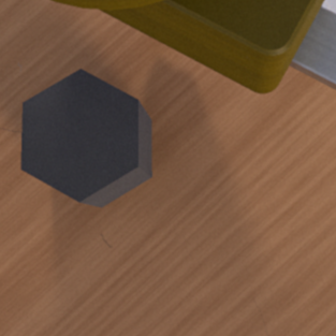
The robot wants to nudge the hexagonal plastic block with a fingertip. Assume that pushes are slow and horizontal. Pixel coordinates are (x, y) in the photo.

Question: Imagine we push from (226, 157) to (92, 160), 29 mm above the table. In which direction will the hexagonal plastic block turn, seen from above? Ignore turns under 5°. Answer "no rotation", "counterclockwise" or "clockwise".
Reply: clockwise
